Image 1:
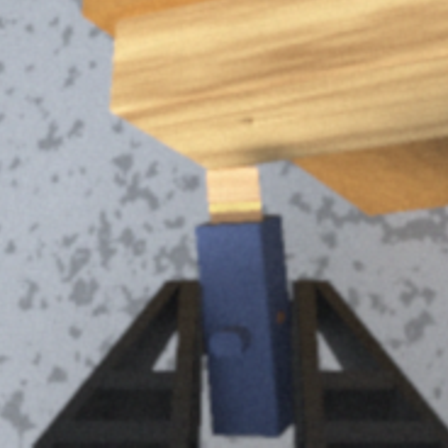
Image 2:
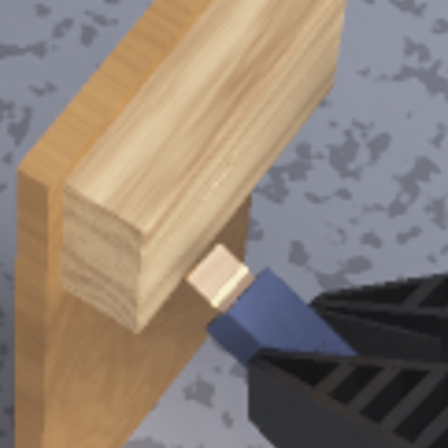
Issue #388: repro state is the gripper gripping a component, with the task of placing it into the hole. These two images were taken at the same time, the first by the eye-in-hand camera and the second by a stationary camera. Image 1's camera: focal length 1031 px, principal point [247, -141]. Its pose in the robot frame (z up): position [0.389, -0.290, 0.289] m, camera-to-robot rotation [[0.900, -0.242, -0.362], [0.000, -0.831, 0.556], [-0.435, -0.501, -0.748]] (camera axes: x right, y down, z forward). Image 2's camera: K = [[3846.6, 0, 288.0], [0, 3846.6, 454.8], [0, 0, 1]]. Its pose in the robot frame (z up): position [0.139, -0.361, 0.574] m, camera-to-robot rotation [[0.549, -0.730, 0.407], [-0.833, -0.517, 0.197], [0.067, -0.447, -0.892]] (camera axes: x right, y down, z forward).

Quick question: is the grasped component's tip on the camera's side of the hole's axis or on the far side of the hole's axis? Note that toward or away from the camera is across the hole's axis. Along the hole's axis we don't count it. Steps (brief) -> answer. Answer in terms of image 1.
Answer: Image 1: tip at [234, 168], hole at [270, 118]
Image 2: tip at [200, 262], hole at [218, 178]
Let g be the gap along the axis, d the offset away from image 1's camera, and s the offset to the right in image 1
s ≈ -4.2 mm
In image 1 it looks 5.7 mm out along the axis: 0.94 g + 0.34 d + 0.01 s = 5.7
In image 2 it looks 9.6 mm across the axis (down is positive): 0.8 d - 0.6 s = 9.6
Solving: g = 2.9 mm, d = 8.8 mm
=> Far side

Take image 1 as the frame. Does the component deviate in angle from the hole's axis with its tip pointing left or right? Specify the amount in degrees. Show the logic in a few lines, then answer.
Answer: Tip at [234, 168]
20 mm back along its center line: [250, 349]
If it were straight, that would be at [232, 353]
The difference has a component of 17.0 px right
At about 8.98 px/mm, that's 17.0 / 8.98 = 1.9 mm
Its back end leans asin(1.9 / 20) = 5° that way, so its tip points left
=> 5° left

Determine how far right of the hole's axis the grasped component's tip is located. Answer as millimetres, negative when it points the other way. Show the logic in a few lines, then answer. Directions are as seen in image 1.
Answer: Tip at [234, 168], hole at [270, 118]
Gap along the axis ≈ 2.9 mm
Pushed straight in, it lands at [234, 143]
Its miss has a component of 36.1 px left
Scale that way ≈ 8.56 px/mm
Offset = 36.1 / 8.56 = 4.2 mm
=> -4.2

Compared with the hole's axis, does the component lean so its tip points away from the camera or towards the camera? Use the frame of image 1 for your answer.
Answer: Towards
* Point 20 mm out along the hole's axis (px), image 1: [272, 308]
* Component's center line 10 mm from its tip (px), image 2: [261, 322]
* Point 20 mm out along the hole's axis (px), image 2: [361, 265]
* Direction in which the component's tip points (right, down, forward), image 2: [-0.71, -0.70, -0.12]
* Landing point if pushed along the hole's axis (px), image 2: [180, 250]
